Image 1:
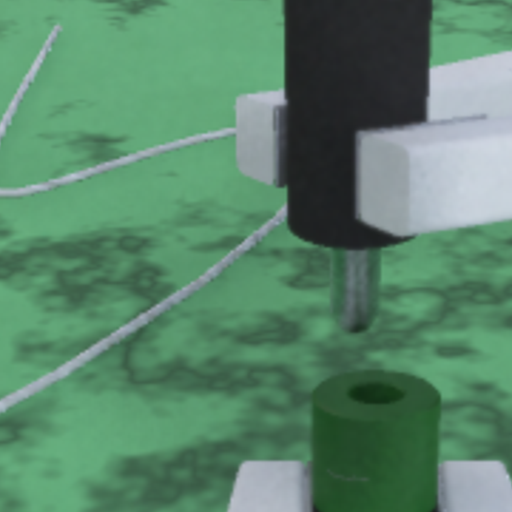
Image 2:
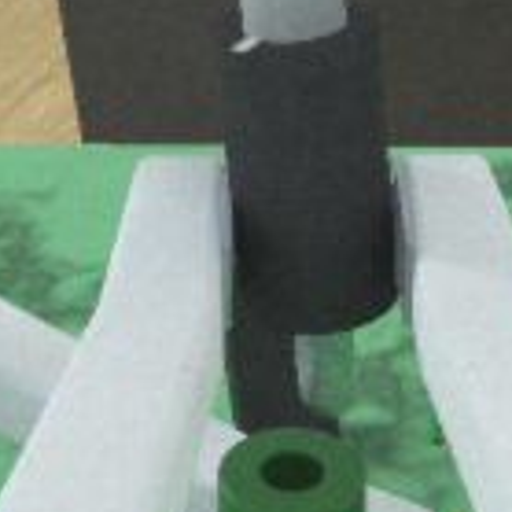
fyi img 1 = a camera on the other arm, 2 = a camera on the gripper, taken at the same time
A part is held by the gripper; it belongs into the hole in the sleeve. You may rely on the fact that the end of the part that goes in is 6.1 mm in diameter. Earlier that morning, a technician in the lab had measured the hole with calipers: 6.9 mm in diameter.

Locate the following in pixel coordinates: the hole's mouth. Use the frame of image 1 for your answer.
(376, 392)

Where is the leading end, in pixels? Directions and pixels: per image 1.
(354, 325)

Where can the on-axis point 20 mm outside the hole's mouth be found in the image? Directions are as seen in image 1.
(378, 233)

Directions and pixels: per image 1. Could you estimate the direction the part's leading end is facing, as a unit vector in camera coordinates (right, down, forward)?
[0.00, 0.86, 0.52]

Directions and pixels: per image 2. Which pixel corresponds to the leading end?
(330, 407)

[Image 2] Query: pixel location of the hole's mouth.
(292, 470)

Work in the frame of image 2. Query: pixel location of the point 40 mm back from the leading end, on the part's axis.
(297, 50)

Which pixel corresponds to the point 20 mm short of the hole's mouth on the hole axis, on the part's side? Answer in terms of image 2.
(293, 310)

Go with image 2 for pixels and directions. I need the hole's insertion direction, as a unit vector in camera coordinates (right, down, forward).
[0.01, 0.90, 0.44]

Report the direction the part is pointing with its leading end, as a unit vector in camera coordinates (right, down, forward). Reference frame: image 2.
[0.11, 0.92, 0.37]

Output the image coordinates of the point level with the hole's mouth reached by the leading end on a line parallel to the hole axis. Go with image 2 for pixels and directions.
(329, 467)

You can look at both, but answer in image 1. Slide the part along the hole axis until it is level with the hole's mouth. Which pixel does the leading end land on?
(354, 383)

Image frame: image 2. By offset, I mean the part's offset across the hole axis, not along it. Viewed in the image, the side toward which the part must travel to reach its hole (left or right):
Left

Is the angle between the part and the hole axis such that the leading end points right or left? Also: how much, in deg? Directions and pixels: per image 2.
Right, 5.5 degrees

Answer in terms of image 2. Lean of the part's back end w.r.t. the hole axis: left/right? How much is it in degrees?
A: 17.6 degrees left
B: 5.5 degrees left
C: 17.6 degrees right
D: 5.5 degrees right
B

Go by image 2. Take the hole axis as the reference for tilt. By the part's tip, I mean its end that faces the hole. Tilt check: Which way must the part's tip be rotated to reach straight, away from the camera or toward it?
The tip must be rotated 3.5° away from the camera.

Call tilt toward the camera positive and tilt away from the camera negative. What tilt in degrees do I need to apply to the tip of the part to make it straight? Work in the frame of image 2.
-3.5°
